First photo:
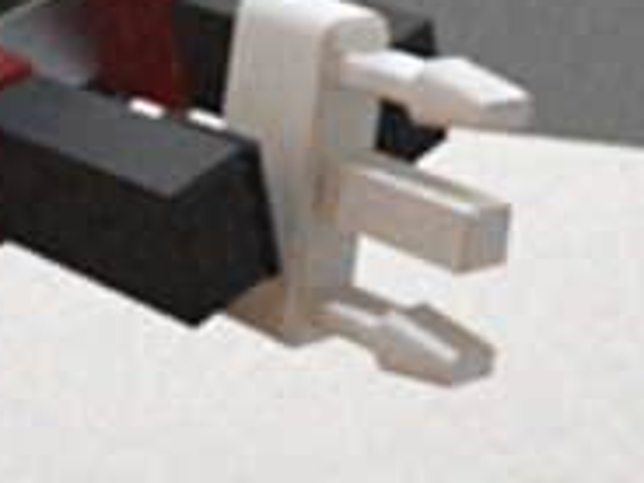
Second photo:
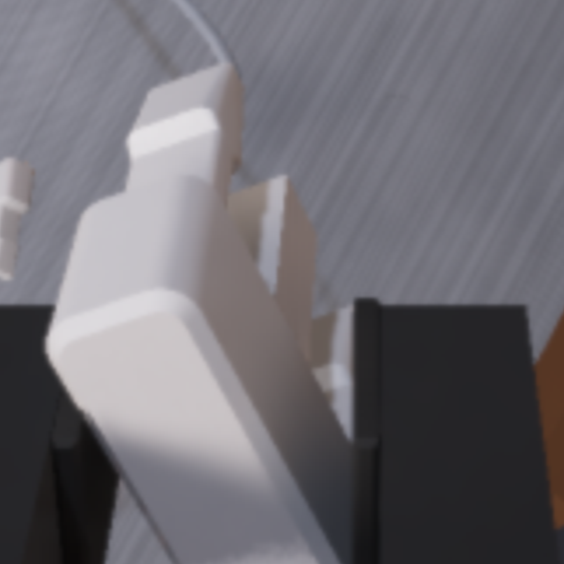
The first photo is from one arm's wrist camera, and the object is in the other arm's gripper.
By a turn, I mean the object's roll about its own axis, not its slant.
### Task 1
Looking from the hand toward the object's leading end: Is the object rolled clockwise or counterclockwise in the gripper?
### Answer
Counterclockwise
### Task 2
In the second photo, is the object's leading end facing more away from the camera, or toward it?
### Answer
Away
